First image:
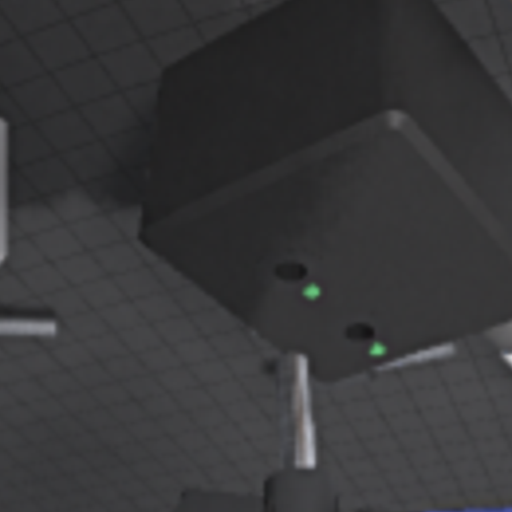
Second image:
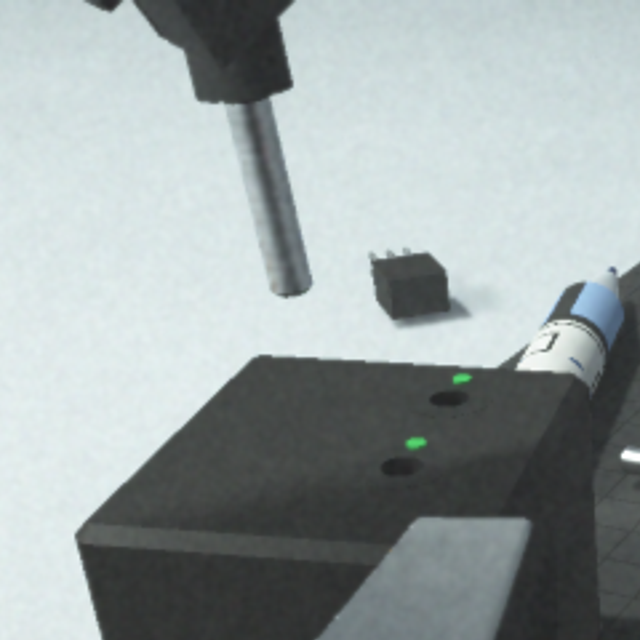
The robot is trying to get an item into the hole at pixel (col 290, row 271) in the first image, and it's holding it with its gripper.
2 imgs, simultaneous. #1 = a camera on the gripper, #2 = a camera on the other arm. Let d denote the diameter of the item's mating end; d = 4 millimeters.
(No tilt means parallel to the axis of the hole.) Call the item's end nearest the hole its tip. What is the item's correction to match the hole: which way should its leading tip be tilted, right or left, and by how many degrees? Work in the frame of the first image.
Right, 5 degrees
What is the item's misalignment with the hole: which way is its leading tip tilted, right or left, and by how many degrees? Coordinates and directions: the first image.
Left, 5 degrees
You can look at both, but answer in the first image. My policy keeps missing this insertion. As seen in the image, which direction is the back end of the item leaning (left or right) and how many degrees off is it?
Right, 5 degrees
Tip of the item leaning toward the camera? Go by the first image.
No
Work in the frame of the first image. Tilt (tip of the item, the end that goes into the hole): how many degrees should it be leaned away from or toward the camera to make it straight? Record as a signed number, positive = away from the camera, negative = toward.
-2°
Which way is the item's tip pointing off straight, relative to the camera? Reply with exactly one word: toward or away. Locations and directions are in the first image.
away
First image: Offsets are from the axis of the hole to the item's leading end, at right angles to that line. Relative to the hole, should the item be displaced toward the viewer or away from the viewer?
Away from the viewer
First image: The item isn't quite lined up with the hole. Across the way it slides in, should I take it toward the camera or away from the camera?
away
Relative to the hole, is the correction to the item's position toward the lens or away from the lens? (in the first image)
Away from the lens
